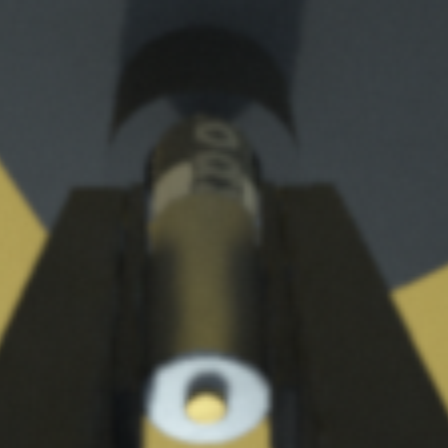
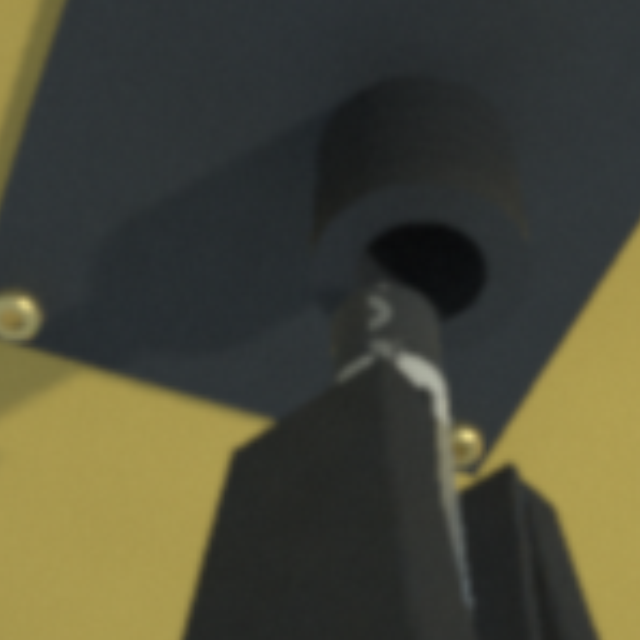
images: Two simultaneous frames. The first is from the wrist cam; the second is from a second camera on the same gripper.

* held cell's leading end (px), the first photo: x=203, y=154
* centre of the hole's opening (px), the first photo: x=203, y=175
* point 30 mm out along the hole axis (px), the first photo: x=205, y=316
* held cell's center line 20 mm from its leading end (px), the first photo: x=204, y=250
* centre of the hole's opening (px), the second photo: x=421, y=274
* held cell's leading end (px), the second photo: x=383, y=324
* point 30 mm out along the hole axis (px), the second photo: x=433, y=493
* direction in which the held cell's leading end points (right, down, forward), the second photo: [-0.12, -0.63, 0.77]
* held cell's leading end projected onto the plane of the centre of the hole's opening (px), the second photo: x=383, y=298
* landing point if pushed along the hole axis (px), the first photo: x=203, y=138
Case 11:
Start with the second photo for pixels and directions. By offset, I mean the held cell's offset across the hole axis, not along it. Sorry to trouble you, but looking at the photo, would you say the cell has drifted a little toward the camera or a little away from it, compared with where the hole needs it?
away
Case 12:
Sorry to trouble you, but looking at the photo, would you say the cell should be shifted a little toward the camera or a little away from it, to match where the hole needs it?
toward
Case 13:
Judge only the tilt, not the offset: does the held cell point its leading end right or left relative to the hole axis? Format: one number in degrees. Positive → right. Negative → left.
-2
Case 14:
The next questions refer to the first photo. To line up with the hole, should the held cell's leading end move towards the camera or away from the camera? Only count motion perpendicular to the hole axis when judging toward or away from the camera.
away
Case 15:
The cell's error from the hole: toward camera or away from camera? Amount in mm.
Toward camera, 4.9 mm.
